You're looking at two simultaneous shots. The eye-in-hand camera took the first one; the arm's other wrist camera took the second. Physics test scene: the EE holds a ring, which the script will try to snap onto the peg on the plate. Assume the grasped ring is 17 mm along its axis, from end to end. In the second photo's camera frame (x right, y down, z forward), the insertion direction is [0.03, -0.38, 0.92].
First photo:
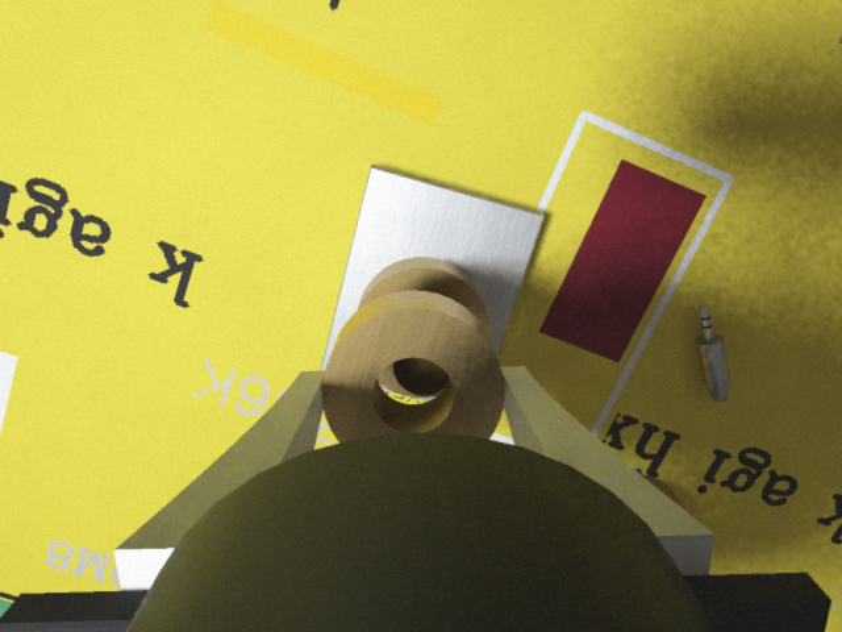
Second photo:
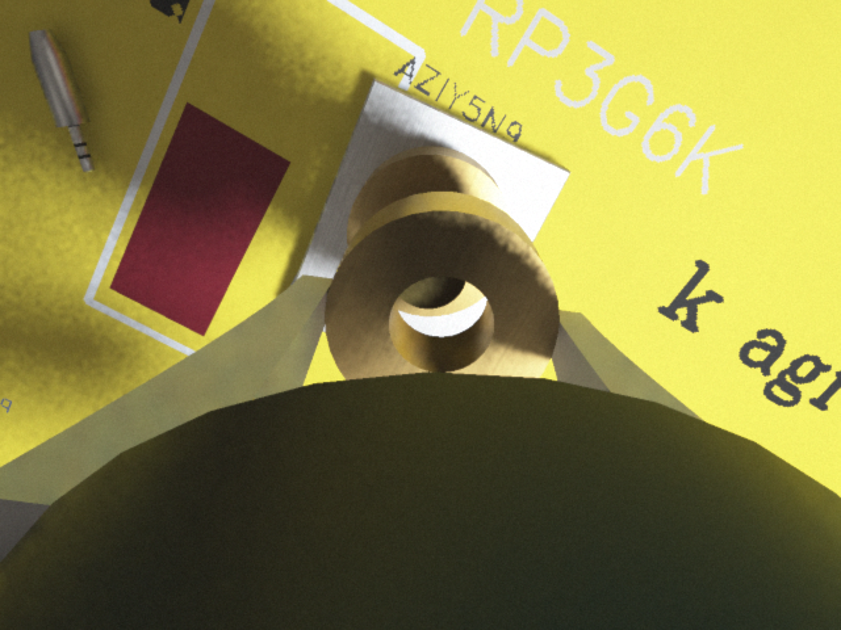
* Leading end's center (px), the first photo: (413, 370)
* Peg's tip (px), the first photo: (424, 366)
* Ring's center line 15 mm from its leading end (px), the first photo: (413, 392)
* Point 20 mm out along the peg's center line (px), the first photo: (426, 395)
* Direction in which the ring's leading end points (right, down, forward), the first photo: [-0.01, -0.29, 0.96]
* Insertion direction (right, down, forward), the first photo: [-0.02, -0.30, 0.96]
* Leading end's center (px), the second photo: (440, 294)
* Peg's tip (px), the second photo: (428, 272)
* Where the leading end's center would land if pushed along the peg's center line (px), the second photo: (440, 283)
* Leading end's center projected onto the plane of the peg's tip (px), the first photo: (413, 360)
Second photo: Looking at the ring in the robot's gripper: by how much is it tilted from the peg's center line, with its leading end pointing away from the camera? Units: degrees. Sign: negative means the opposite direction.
0
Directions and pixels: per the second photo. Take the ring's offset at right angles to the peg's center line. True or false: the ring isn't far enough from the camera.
False
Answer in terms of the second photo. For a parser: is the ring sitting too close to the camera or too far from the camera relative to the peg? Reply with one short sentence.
It is too far from the camera.
